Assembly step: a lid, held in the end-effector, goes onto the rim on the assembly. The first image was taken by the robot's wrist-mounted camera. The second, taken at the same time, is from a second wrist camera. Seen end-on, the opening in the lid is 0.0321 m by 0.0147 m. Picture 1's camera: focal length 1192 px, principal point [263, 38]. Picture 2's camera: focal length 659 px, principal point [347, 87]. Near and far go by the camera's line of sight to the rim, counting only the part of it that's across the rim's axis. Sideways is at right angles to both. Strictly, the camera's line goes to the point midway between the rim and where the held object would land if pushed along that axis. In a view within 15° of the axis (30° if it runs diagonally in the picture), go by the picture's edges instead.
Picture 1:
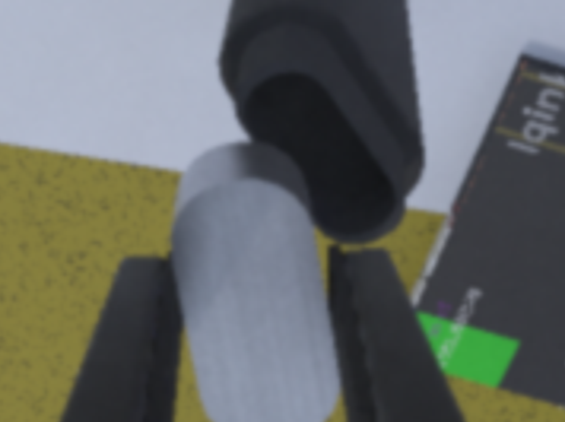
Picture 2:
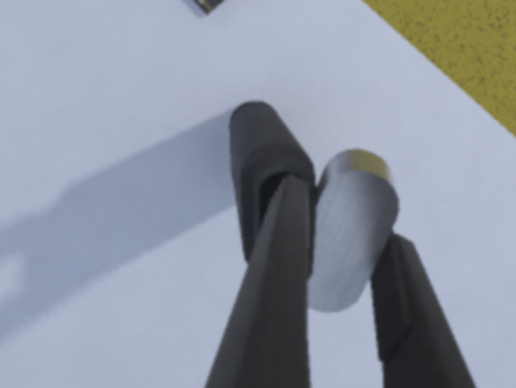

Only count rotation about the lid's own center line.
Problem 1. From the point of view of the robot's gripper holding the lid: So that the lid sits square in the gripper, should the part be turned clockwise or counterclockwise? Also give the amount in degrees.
8 degrees clockwise
